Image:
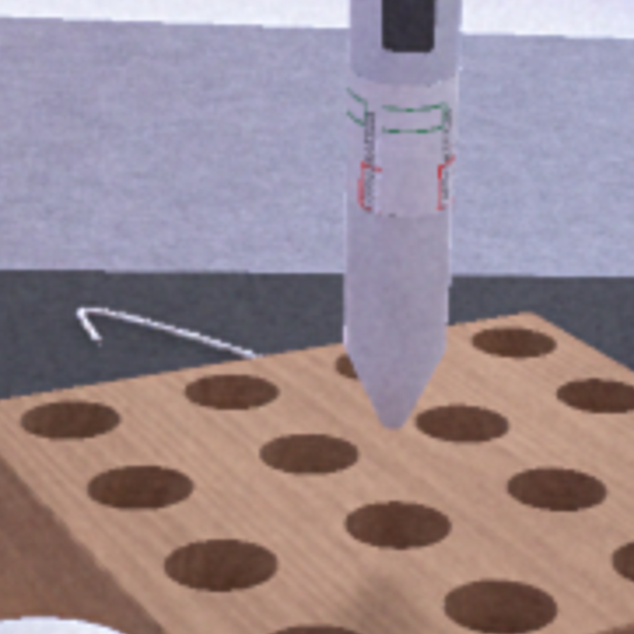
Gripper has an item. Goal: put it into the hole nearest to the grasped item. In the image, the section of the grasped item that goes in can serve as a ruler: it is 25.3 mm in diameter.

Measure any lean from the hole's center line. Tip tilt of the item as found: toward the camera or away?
As found, the tip is tilted 9° away from the camera.
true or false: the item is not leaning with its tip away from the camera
false
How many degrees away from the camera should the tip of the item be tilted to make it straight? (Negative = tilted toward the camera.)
-9°
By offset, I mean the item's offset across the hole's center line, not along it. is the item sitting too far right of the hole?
no
